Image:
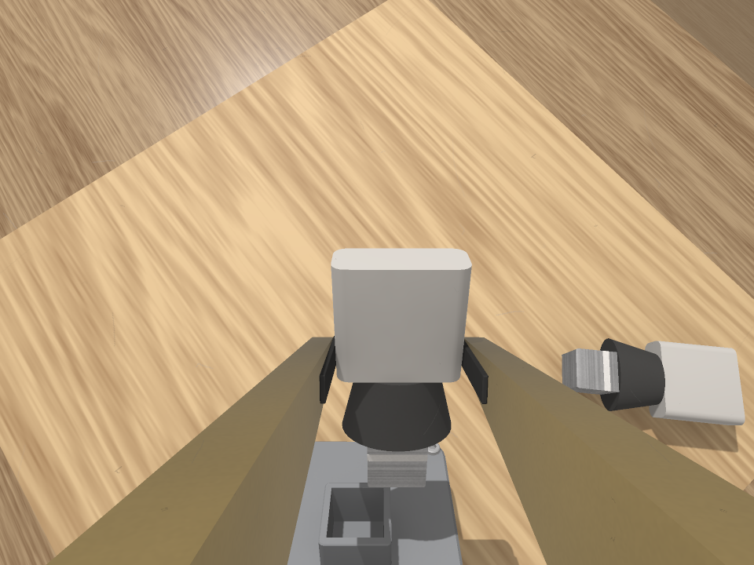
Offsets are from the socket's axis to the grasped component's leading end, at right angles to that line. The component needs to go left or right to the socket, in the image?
Left
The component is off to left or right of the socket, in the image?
Right
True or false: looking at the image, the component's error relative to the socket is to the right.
True
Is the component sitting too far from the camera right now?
Yes
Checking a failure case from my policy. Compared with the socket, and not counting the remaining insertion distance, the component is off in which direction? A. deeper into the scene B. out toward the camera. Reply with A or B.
A
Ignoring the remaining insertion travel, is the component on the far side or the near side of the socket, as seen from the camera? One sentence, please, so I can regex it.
It is on the far side.
